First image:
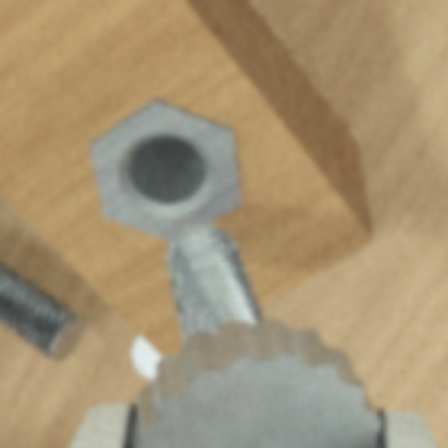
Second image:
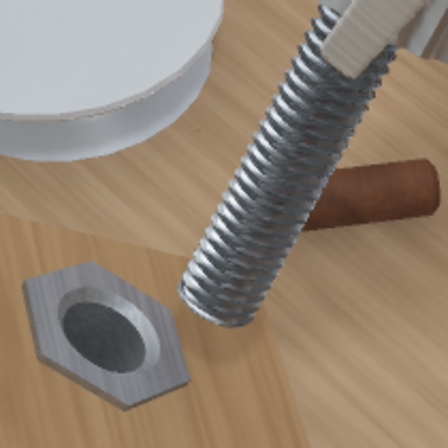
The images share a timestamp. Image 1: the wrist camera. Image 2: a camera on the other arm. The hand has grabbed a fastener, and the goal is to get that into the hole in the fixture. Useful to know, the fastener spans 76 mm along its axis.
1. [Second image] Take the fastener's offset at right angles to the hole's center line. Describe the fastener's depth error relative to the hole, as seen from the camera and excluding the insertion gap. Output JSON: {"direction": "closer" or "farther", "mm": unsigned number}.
{"direction": "farther", "mm": 8.8}
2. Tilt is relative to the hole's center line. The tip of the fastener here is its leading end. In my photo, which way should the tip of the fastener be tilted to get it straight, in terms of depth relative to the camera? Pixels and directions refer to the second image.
Away from the camera
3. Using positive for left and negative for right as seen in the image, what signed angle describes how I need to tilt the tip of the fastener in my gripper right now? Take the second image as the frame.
8°
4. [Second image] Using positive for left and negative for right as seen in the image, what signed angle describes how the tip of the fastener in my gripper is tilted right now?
-8°
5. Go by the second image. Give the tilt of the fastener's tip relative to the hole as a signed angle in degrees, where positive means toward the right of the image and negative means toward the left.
+8°
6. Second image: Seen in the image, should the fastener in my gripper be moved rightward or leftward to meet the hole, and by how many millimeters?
Leftward, 12.6 mm
